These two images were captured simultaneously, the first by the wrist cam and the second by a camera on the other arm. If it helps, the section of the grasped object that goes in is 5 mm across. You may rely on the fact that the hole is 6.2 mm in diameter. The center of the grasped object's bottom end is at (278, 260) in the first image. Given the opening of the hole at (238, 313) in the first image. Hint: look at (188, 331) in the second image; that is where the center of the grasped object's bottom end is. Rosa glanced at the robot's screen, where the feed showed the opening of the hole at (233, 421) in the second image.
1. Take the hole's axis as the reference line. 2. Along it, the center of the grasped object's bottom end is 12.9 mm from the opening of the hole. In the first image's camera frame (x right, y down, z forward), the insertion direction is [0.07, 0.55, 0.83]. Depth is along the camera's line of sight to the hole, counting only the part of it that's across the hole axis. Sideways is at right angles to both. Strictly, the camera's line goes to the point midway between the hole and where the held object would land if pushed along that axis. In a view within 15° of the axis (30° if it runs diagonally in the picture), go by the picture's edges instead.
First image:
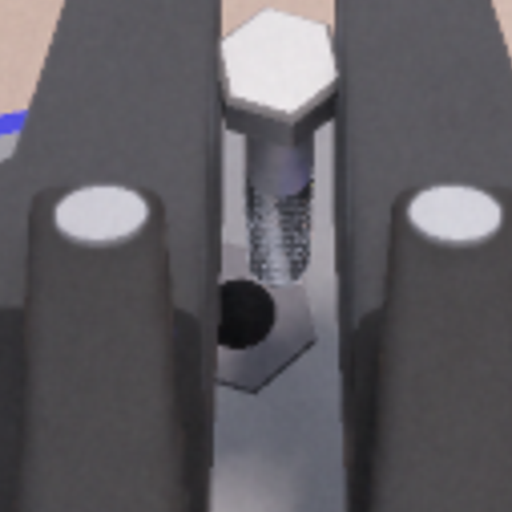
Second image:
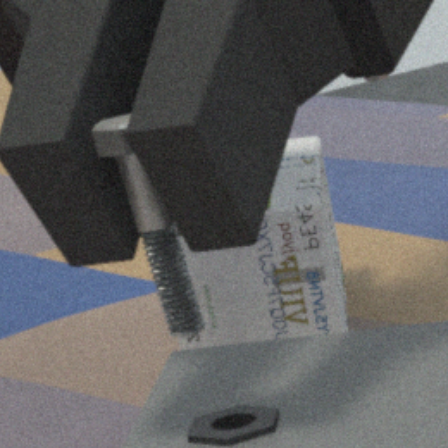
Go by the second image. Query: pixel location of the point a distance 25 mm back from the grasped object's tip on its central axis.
(133, 149)

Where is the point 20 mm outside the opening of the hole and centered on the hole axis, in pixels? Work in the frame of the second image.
(202, 282)

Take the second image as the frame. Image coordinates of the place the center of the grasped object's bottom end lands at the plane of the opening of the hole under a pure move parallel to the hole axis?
(207, 418)

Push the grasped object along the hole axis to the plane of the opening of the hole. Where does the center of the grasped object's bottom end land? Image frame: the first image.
(289, 330)

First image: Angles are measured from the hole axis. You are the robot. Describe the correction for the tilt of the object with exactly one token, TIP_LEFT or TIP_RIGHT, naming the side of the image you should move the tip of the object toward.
TIP_RIGHT

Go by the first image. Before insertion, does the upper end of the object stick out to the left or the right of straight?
right

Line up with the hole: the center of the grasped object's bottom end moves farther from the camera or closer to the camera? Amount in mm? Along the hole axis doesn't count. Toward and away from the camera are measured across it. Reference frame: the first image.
Farther, 2.2 mm

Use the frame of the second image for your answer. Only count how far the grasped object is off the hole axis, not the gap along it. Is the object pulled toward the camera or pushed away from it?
pushed

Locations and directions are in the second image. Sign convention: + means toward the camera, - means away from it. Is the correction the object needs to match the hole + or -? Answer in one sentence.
The correction is +.
